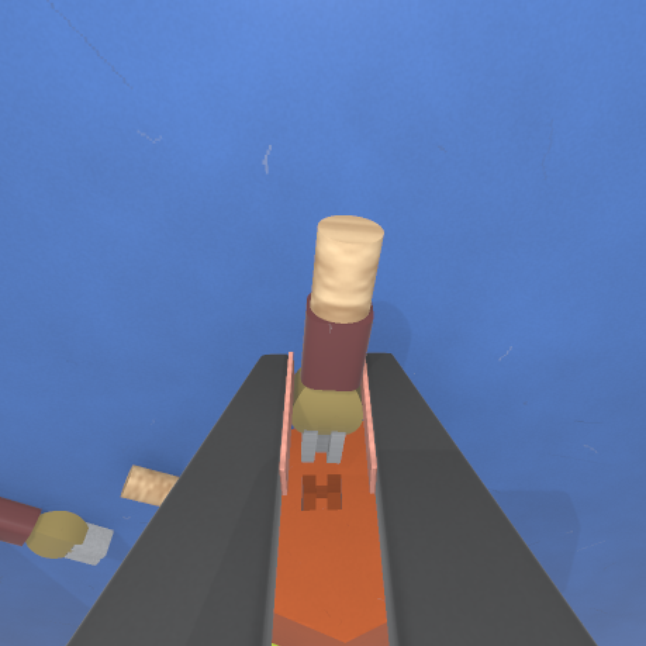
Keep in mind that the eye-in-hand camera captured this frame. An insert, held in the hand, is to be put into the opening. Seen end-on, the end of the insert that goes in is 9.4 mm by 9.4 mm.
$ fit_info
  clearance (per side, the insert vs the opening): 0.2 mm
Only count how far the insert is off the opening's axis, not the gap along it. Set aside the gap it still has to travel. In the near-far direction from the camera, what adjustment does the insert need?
Move it nearer the camera.
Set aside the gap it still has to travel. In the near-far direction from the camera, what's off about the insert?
It's too far from the camera.
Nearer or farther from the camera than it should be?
farther
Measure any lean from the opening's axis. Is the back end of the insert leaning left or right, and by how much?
Right, 6°
